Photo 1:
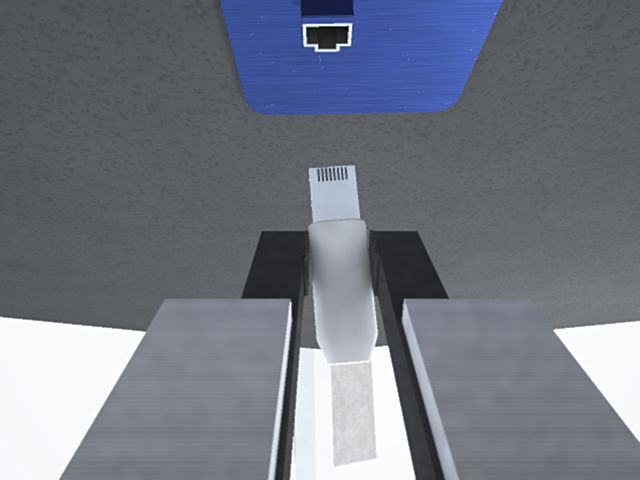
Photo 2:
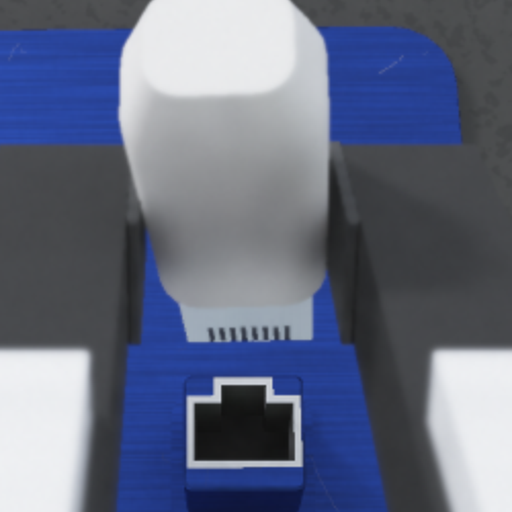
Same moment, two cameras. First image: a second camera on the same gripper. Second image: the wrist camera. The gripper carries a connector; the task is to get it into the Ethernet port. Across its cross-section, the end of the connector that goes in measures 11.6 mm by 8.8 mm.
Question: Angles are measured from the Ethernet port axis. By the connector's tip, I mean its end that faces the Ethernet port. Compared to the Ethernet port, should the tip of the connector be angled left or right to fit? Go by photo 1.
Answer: Right.
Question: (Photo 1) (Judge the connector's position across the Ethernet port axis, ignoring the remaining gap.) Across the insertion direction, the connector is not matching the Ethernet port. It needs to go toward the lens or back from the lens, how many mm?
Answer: Toward the lens, 1.3 mm.
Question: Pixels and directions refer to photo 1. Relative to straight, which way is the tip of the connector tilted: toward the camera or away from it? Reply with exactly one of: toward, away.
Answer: toward
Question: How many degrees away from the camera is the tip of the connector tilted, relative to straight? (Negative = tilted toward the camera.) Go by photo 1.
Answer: -3°
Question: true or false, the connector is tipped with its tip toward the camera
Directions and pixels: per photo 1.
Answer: true
